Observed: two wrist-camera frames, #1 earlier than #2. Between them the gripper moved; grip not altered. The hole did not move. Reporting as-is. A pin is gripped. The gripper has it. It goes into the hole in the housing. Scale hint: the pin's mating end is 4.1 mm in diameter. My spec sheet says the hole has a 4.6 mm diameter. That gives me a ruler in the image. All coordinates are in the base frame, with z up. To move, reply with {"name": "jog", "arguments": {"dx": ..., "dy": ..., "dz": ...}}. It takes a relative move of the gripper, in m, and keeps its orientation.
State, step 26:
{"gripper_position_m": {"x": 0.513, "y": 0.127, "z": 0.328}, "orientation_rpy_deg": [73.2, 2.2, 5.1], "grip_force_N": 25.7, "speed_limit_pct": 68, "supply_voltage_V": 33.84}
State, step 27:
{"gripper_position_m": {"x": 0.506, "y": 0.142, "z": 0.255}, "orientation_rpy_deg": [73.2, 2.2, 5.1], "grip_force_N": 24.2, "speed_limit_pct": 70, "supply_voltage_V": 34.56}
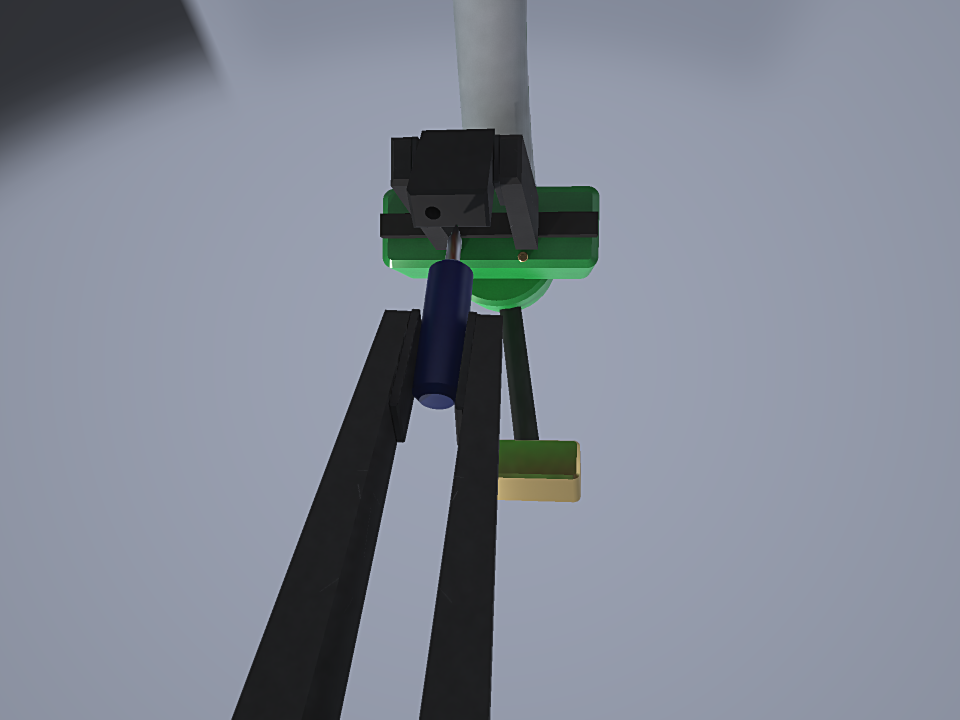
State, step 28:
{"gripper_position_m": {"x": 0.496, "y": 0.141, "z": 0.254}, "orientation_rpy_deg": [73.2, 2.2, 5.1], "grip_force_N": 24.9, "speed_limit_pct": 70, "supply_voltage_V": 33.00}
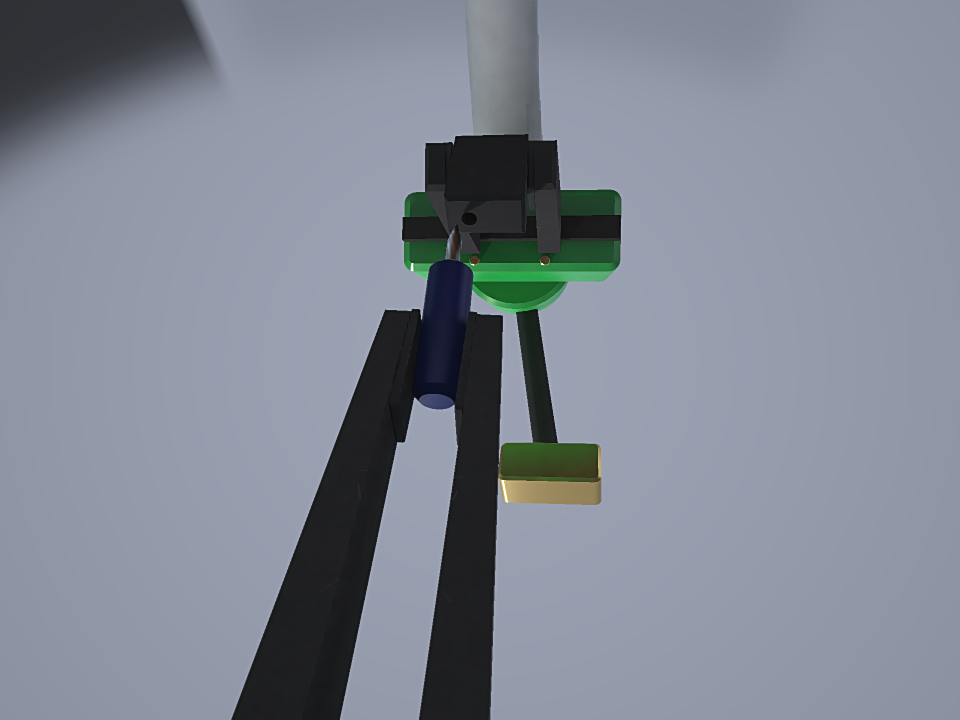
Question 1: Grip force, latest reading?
24.9 N
